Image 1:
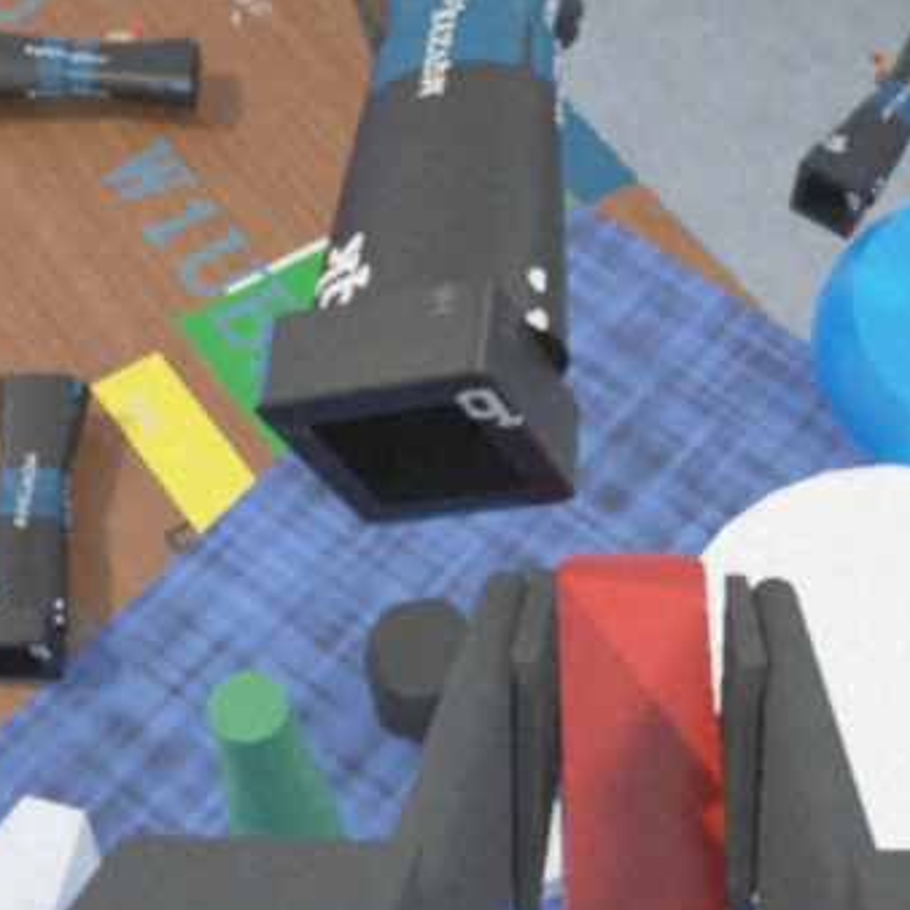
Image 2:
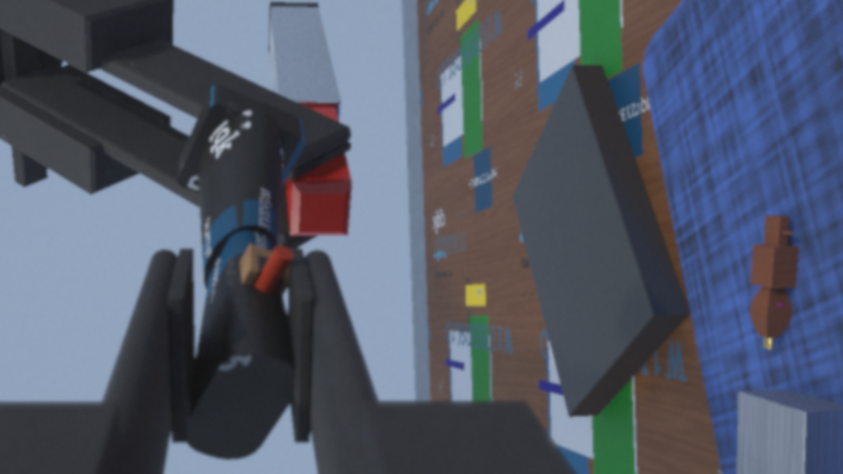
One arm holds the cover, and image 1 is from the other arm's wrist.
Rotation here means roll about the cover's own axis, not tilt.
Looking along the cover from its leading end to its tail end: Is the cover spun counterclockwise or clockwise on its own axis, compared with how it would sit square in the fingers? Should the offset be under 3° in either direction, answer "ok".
counterclockwise

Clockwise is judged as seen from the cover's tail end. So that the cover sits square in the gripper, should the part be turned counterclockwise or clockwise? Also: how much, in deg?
23° counterclockwise

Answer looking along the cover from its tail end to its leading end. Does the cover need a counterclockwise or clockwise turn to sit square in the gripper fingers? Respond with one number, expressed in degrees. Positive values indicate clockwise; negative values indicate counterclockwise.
-23

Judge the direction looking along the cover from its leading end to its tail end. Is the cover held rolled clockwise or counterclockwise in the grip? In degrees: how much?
23° counterclockwise
